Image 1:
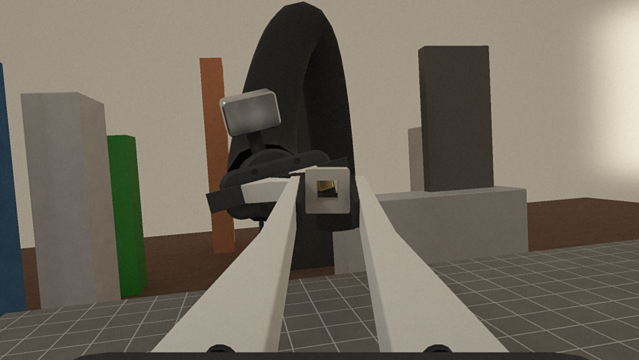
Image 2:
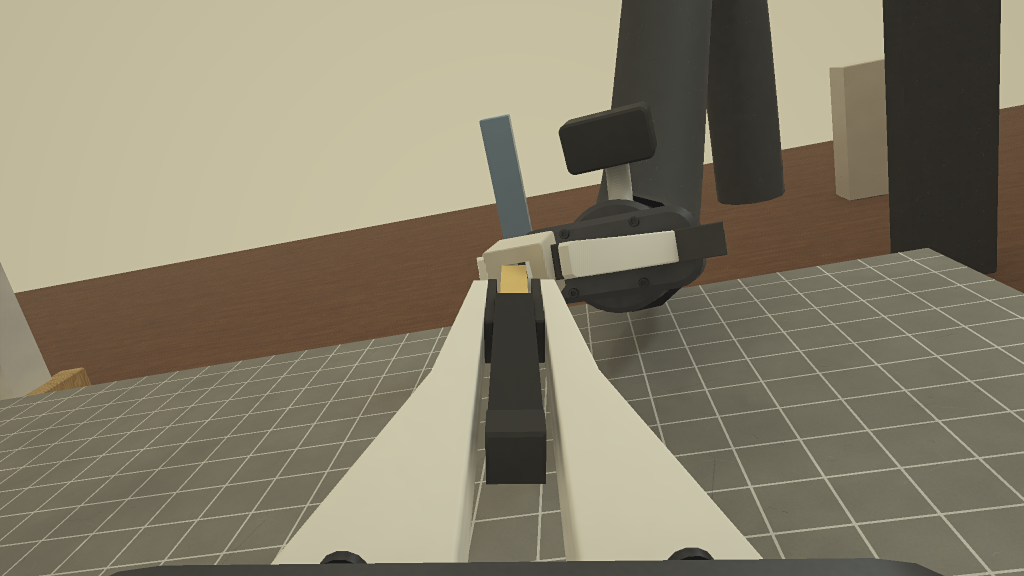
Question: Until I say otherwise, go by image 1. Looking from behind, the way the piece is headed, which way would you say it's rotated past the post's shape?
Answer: Clockwise.
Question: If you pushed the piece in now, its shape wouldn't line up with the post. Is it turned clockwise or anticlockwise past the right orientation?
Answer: It's turned clockwise past it.
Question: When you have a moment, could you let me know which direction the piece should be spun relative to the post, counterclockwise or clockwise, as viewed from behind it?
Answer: Counterclockwise
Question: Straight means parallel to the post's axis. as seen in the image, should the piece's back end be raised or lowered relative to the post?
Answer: it should be raised.
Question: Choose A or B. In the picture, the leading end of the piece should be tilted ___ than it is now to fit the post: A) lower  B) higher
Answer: A
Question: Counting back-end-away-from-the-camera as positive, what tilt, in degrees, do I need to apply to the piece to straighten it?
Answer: 16 degrees
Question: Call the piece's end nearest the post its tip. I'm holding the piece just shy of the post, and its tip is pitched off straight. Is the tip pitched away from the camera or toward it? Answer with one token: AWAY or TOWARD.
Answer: AWAY
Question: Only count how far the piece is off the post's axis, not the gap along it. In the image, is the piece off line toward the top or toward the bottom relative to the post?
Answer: Toward the bottom
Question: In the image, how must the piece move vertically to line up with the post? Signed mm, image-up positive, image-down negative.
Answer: +2.6 mm
